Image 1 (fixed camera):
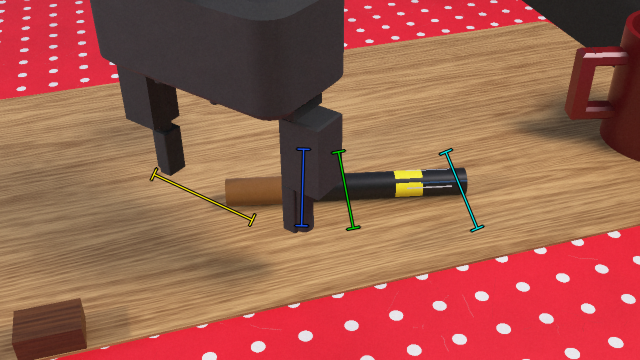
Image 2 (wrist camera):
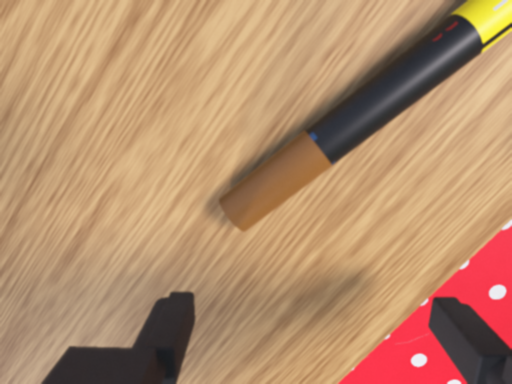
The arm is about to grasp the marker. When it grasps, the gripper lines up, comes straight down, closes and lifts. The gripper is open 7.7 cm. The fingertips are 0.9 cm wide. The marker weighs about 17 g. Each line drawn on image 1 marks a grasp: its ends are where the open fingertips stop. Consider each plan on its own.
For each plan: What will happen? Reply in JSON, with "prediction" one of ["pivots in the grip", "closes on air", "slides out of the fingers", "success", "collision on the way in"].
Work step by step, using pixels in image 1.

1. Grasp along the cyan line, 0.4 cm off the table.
Open fingertips: [445, 151] and [477, 228]
Way in: clear.
The fingers overlap it by 1.2 cm from their tips.
Width at the pads: 1.5 cm
Once gripped, the pads press on it head-on.
Weight: about 17 g
Center of mass: [345, 186], 6.8 cm horizontally from the middle of where it's gripped
The pads can hold that.
Answer: {"prediction": "success"}

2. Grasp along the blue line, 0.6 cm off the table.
Open fingertips: [303, 149] and [301, 225]
Way in: clear.
The fingers overlap it by 1.0 cm from their tips.
Width at the pads: 1.5 cm
Once gripped, the pads press on it head-on.
Weight: about 17 g
Center of mass: [345, 186], 2.7 cm horizontally from the middle of where it's gripped
The pads can hold that.
Answer: {"prediction": "success"}
